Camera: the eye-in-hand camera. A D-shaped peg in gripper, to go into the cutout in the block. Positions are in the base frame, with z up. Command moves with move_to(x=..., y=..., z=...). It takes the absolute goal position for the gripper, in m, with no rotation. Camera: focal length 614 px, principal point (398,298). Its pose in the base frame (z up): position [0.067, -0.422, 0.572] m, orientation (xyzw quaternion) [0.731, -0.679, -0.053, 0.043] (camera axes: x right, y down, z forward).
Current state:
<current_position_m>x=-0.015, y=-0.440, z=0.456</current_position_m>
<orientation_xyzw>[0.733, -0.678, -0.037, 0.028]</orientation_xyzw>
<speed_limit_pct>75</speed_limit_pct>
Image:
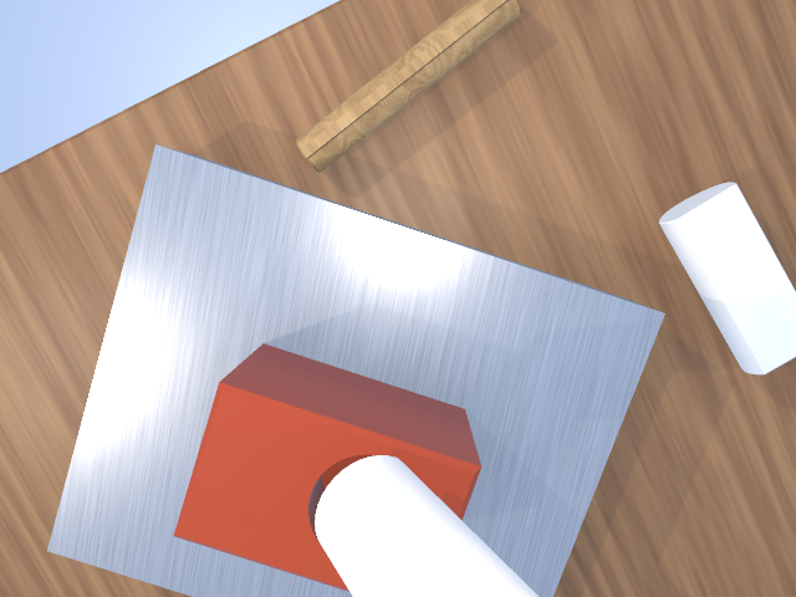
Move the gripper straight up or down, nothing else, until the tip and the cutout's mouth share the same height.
move_to(x=-0.015, y=-0.440, z=0.442)
